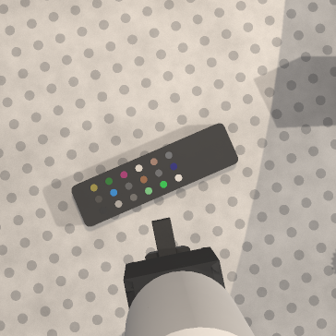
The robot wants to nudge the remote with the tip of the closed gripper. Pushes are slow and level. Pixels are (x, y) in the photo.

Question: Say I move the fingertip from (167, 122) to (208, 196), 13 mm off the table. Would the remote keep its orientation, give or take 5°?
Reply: No.
